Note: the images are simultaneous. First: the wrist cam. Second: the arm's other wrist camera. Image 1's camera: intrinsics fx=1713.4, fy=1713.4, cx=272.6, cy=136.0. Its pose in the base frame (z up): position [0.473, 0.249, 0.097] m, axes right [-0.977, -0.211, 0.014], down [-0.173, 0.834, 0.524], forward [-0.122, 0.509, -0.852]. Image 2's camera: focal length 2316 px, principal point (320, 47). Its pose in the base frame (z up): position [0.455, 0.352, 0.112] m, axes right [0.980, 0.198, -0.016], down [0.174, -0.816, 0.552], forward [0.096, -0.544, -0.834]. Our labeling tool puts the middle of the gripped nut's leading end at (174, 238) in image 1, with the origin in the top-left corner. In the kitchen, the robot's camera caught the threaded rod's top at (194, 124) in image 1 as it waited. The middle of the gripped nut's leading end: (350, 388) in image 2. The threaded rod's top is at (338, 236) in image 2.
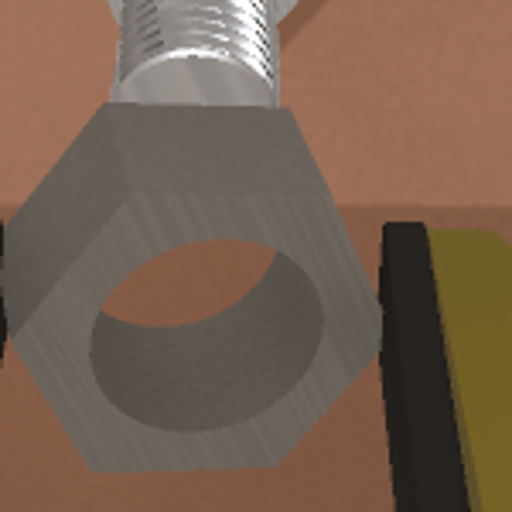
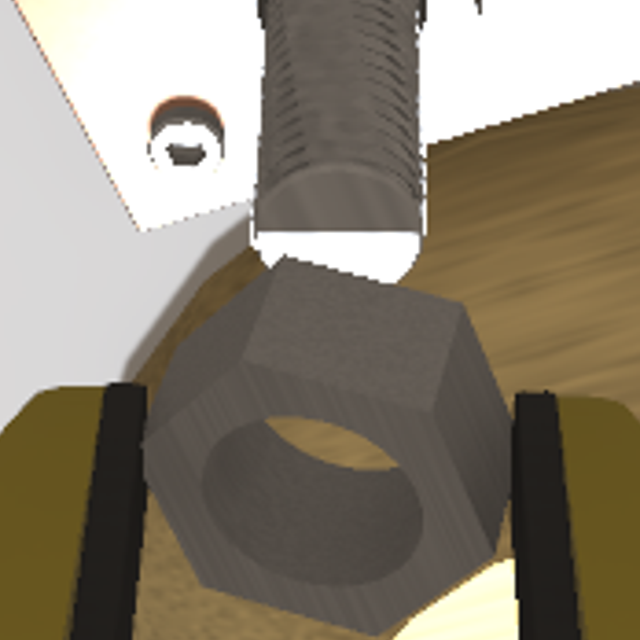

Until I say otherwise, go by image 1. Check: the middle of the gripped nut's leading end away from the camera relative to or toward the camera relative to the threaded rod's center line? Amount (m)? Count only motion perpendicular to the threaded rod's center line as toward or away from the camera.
0.000 m
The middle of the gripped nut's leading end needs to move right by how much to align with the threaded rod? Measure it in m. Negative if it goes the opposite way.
0.001
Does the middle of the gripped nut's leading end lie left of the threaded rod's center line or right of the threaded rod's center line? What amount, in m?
left, 0.001 m
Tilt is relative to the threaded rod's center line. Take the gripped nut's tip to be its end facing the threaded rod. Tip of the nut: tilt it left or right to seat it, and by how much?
Right by 12.5°
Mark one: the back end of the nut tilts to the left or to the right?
right
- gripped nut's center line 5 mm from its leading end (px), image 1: (198, 310)
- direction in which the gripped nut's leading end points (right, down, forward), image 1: [-0.23, -0.50, 0.83]
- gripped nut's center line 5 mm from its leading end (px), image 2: (321, 472)
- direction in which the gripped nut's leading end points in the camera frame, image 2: [0.23, -0.54, 0.81]
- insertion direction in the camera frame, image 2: [0.02, -0.55, 0.83]
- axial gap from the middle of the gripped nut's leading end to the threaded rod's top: 0.010 m
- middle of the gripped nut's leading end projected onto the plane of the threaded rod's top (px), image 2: (351, 243)
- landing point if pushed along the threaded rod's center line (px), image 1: (182, 116)
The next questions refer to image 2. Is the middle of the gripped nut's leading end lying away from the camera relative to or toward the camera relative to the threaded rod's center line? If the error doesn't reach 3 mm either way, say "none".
none
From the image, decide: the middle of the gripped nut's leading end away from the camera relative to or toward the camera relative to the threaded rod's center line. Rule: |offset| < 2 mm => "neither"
neither
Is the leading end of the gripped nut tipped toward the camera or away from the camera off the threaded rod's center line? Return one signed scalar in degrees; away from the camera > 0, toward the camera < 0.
-0.5
